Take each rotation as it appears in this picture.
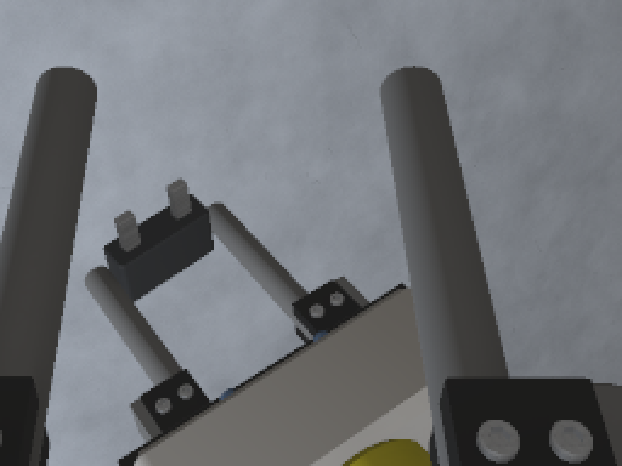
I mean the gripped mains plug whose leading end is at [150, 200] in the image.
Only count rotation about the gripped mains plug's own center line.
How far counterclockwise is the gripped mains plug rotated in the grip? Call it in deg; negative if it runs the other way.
5

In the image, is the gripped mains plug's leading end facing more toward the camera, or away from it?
toward
